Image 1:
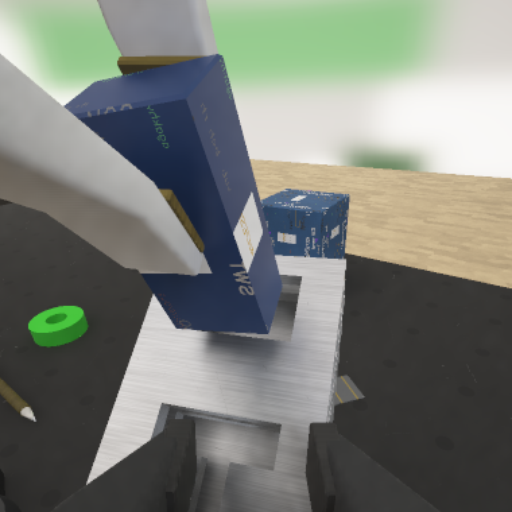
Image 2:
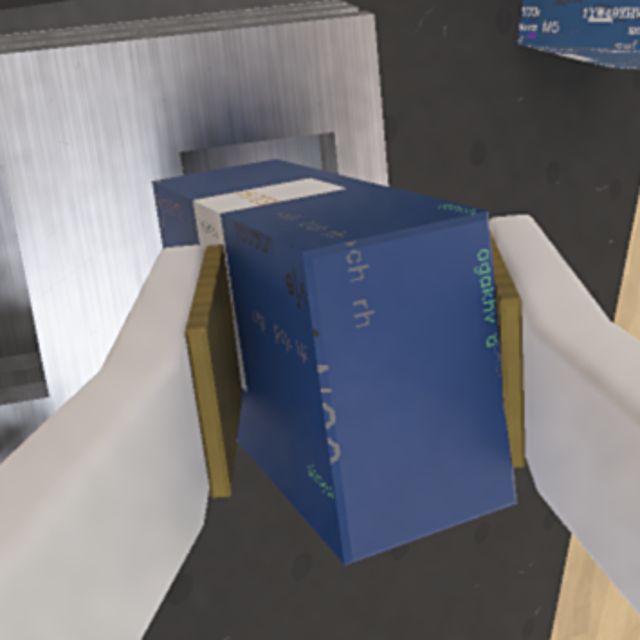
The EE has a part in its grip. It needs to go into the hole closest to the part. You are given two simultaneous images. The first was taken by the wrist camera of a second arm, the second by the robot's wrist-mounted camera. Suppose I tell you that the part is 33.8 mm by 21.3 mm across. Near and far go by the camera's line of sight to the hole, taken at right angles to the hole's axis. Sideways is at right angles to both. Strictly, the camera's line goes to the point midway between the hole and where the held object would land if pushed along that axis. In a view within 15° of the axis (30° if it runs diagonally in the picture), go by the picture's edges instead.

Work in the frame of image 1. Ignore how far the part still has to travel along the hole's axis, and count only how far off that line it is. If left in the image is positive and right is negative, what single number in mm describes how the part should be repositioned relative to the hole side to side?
-5.9 mm
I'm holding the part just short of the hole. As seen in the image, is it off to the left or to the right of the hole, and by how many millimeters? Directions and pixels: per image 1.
To the left, 5.9 mm
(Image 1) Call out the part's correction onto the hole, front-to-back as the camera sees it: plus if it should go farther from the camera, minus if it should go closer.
+5.7 mm
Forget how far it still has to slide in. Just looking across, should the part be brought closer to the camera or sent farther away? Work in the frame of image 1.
farther away
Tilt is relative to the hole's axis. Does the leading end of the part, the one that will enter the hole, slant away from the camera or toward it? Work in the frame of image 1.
toward
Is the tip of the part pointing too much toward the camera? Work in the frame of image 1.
Yes
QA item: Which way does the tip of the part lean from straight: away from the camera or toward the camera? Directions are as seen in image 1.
The tip leans 14.7° toward the camera.
